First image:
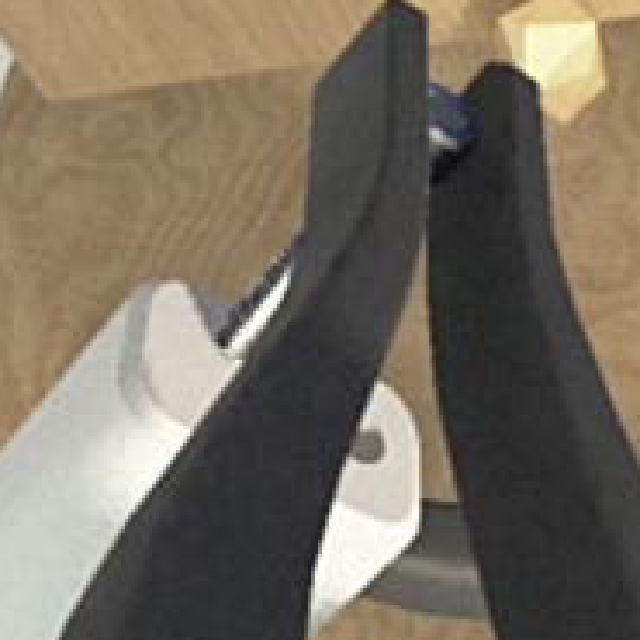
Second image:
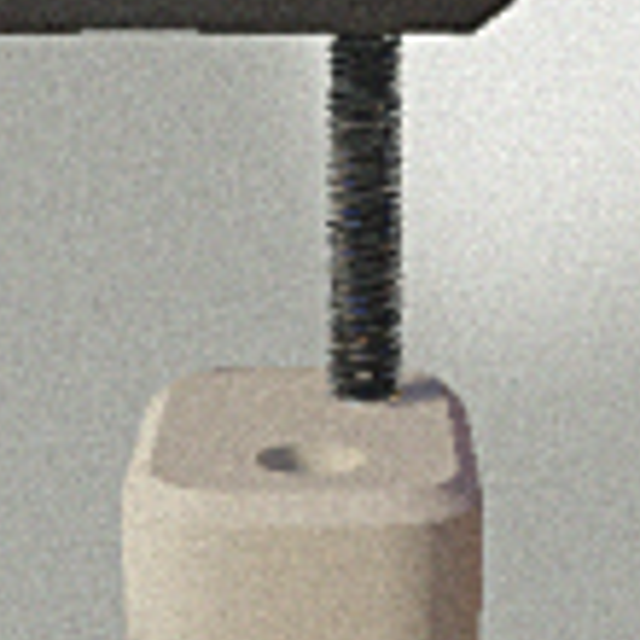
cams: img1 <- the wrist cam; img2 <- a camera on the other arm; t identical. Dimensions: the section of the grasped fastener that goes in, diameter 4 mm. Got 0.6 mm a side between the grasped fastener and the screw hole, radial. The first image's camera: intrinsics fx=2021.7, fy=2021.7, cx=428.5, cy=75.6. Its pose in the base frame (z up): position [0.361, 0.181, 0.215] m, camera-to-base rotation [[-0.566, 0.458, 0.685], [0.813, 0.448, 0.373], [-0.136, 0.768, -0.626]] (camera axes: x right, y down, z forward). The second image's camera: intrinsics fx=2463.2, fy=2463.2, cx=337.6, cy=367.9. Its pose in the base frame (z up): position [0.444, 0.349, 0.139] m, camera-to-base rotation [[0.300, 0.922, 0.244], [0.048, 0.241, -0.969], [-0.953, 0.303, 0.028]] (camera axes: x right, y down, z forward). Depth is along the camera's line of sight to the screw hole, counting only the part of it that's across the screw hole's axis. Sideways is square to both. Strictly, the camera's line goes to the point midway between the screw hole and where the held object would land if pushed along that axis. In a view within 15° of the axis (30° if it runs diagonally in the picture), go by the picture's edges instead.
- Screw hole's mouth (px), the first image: [355, 434]
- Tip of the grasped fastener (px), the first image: [236, 345]
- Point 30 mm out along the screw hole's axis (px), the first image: [618, 161]
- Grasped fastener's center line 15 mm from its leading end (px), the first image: [355, 210]
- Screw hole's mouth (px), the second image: [310, 458]
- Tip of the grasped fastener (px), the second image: [364, 396]
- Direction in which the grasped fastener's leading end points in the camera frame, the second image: [0.00, 0.97, 0.24]
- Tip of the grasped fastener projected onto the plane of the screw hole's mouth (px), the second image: [364, 399]
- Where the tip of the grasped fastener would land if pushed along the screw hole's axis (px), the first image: [234, 346]
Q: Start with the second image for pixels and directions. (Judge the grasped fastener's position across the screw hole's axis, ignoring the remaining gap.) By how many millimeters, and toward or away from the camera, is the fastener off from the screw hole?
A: 10.4 mm away from the camera.
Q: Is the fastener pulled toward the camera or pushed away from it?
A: pushed
